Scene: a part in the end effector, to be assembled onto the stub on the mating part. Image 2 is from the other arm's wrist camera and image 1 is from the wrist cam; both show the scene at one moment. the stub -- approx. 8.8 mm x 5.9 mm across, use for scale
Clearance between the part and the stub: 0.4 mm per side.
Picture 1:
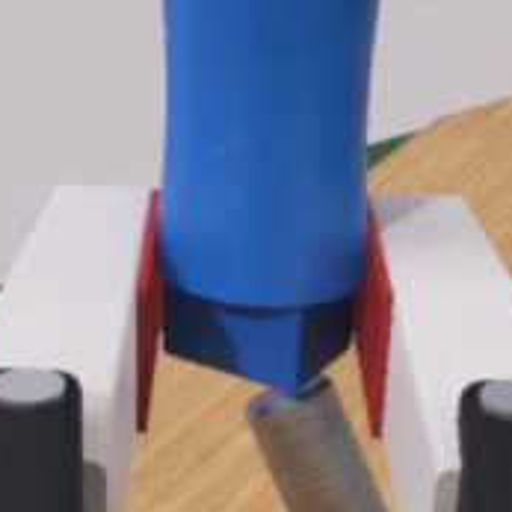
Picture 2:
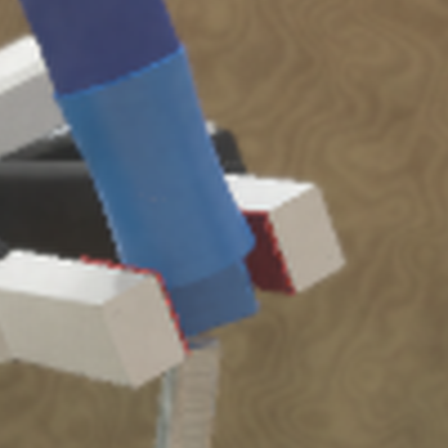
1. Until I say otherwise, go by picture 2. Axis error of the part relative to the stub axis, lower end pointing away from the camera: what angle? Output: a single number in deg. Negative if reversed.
+7
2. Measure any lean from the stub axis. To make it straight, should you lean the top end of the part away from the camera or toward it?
away
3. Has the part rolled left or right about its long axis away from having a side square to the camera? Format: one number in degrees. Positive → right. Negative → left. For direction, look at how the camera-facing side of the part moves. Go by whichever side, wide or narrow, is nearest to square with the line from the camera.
-5
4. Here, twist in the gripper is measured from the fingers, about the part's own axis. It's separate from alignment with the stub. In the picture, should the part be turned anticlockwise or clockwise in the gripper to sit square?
anticlockwise
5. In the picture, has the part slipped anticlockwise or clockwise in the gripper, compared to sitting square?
clockwise
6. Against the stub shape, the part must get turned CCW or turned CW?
CCW
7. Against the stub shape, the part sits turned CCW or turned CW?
CW
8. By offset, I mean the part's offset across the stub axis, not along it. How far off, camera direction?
1 mm too close to the camera.
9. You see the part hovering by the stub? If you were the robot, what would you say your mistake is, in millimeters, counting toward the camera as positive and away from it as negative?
+1 mm
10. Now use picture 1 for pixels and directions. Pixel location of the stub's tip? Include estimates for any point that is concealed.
(284, 390)
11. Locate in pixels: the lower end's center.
(257, 351)
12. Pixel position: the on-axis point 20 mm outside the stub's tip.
(196, 191)
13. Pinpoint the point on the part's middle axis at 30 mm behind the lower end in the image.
(269, 32)
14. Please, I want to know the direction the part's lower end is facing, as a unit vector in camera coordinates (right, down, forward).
[-0.02, 0.93, 0.37]
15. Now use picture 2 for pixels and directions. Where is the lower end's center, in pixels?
(211, 316)
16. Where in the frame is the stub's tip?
(194, 337)
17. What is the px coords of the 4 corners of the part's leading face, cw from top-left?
(165, 319), (254, 288), (259, 313), (166, 345)
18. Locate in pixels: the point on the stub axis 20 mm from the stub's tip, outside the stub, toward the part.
(209, 205)
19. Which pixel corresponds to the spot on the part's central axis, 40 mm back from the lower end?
(115, 63)
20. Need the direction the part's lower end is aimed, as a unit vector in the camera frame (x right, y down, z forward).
[0.36, 0.88, 0.30]
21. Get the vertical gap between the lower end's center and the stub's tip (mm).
4 mm
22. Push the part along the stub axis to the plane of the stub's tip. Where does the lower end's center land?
(208, 341)
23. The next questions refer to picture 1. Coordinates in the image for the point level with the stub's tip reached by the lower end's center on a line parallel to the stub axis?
(273, 387)
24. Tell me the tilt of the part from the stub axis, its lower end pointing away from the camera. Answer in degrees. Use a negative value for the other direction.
+13
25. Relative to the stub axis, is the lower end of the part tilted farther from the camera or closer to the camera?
farther
